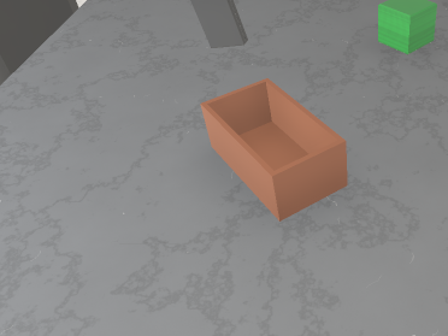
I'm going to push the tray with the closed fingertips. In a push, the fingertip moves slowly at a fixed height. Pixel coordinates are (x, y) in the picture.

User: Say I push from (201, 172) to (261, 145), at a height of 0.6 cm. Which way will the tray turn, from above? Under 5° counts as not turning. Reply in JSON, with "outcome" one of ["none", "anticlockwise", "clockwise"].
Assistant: {"outcome": "clockwise"}
